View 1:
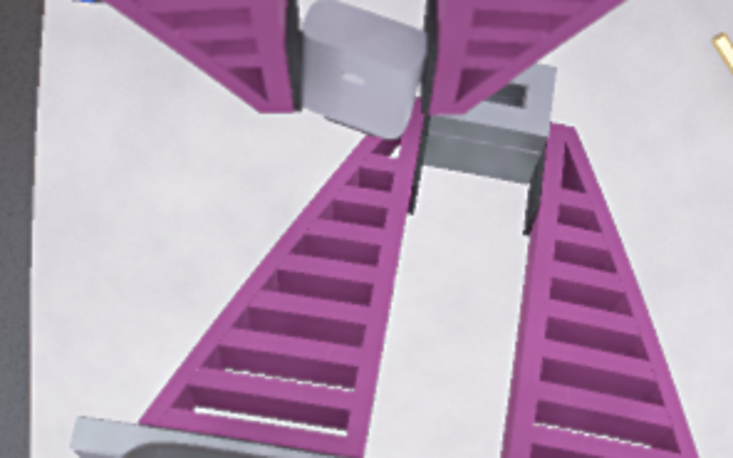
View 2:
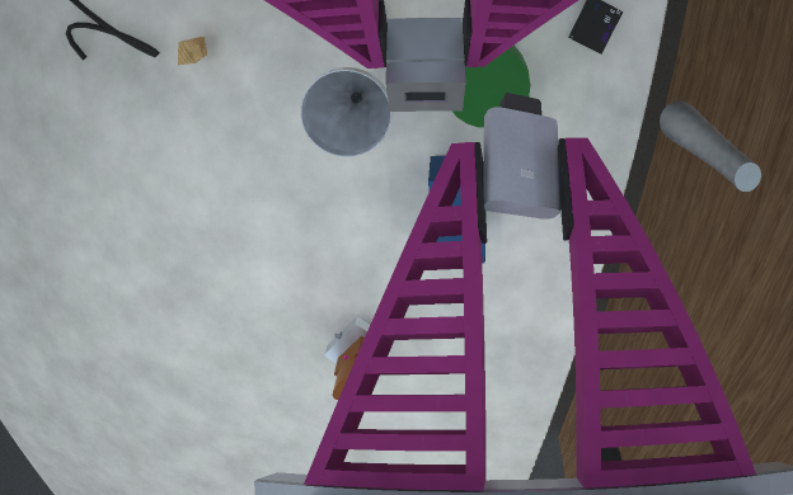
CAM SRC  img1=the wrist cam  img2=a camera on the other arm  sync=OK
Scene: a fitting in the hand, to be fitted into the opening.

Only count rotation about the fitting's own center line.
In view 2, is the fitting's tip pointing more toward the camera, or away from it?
away
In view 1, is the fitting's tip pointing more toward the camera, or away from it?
away
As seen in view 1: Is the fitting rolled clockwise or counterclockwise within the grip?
clockwise
